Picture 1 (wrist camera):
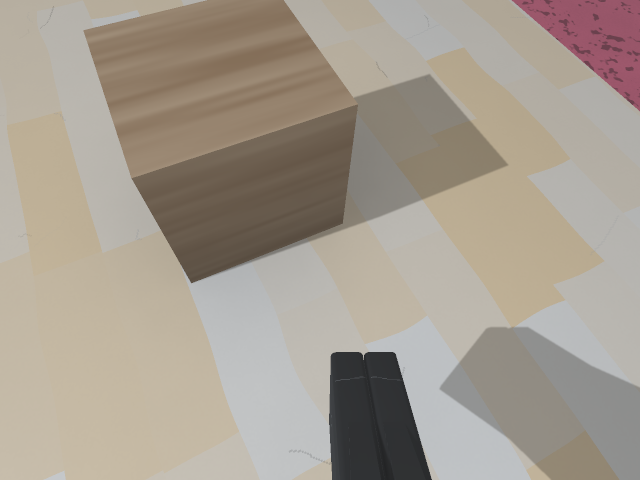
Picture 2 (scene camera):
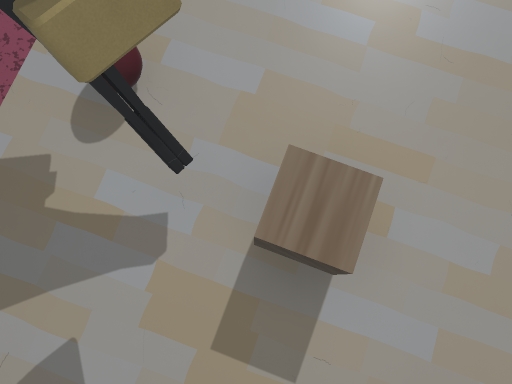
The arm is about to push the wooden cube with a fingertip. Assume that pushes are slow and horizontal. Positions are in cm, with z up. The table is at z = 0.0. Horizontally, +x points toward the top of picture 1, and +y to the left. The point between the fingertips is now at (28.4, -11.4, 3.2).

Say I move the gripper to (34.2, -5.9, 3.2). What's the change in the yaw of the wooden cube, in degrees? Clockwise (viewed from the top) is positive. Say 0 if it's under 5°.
41

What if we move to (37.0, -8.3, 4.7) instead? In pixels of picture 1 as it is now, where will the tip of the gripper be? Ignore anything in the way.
(233, 32)

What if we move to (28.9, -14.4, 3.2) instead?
(514, 361)
